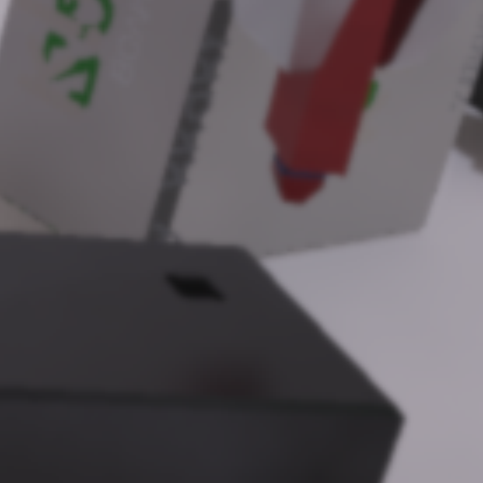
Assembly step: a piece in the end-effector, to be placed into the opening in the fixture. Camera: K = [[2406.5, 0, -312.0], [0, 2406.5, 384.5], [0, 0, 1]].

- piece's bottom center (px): (290, 199)
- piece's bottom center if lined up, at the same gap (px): (221, 199)
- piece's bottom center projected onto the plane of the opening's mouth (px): (263, 285)
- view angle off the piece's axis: 69°
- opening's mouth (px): (195, 286)
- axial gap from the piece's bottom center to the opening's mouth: 9.5 mm
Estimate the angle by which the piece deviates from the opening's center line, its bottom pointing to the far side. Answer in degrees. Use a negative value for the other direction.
2
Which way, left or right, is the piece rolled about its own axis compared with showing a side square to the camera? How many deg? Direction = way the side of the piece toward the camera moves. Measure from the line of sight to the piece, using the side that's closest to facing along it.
Can't tell exactly from this view: somewhere between 0° and 36° right. I'd look again from closer, or from another side.
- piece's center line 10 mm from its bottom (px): (316, 105)
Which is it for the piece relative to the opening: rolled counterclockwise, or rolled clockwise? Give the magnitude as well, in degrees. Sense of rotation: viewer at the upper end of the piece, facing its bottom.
Can't tell exactly from this view: probably between 18° clockwise and 17° counterclockwise. I'd look again from closer, or from another side.
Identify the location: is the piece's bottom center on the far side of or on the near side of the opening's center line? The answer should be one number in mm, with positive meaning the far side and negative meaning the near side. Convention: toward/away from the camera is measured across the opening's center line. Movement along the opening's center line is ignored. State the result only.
5.4
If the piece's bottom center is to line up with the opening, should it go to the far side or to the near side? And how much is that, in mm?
5.4 mm to the near side
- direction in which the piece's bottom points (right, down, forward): [-0.12, 0.87, 0.47]
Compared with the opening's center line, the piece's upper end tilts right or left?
left
